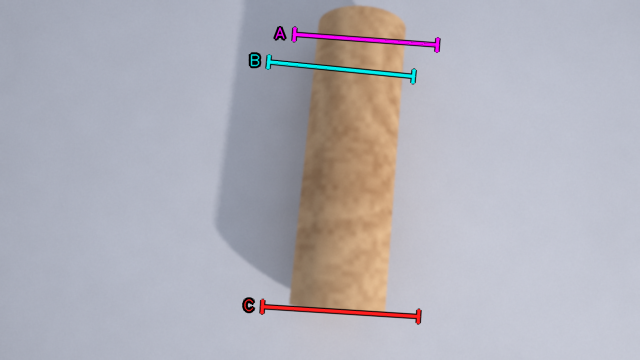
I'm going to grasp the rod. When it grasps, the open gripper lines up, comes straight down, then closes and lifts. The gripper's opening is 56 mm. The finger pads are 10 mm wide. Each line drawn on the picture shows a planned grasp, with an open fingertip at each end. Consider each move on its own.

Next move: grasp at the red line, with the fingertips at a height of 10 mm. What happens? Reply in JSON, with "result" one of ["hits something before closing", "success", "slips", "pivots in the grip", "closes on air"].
{"result": "success"}

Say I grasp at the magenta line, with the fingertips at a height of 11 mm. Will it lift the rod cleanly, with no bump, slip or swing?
Yes.
